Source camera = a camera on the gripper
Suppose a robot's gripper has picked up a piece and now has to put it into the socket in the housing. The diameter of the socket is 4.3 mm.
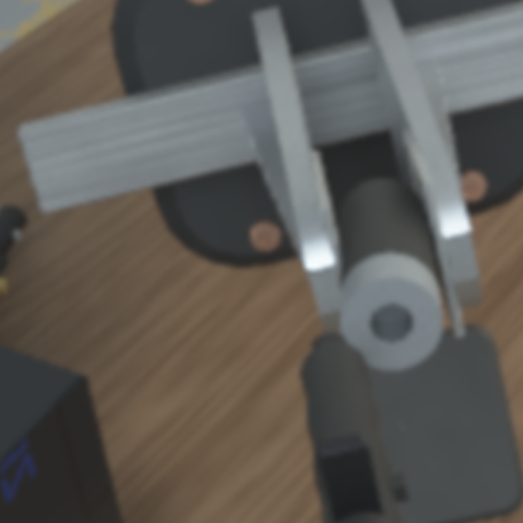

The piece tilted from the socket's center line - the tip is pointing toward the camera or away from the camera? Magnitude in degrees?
toward, 1 degree
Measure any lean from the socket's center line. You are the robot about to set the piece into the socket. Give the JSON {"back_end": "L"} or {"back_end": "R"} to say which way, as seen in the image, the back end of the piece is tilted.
{"back_end": "R"}
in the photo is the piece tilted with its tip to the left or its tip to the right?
left
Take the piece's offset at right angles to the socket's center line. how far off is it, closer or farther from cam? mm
farther, 1 mm
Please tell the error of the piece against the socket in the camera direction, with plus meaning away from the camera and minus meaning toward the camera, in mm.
+1 mm
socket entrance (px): [391, 324]
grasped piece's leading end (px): [329, 348]
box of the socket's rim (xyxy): [370, 304, 413, 343]
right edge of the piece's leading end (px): [348, 346]
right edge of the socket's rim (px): [413, 323]
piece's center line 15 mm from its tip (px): [343, 422]
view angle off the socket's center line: 25 degrees
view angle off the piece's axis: 27 degrees
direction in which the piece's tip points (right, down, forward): [-0.07, -0.40, 0.91]
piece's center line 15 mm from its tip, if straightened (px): [329, 420]
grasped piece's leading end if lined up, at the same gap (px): [392, 333]
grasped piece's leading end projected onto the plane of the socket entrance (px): [329, 339]
